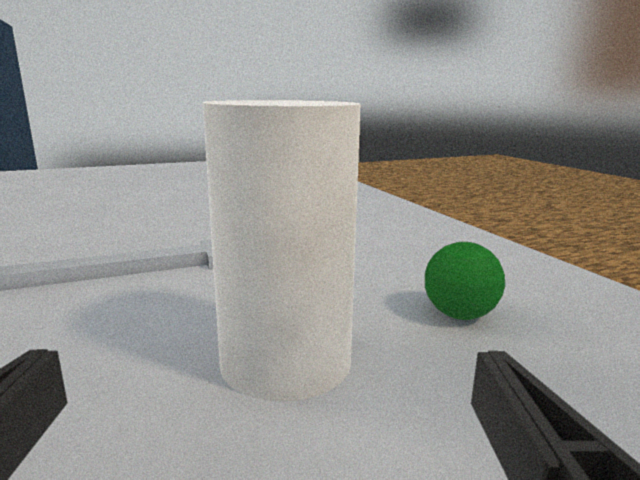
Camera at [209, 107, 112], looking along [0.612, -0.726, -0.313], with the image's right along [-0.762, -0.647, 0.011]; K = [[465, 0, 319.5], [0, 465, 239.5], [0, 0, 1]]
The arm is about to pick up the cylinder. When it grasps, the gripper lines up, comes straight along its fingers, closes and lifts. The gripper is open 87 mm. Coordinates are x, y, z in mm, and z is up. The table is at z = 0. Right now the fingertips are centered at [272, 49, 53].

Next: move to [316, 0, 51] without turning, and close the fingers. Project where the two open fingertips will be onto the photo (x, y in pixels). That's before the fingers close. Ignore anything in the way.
[158, 269] and [407, 271]

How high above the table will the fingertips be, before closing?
51 mm

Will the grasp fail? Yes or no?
Yes

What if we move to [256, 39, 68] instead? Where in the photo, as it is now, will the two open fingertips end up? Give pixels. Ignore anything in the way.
[140, 319] and [579, 321]

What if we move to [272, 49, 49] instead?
[65, 391] and [470, 392]

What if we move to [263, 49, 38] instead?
[94, 456] and [506, 456]

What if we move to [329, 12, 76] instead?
[96, 199] and [360, 201]
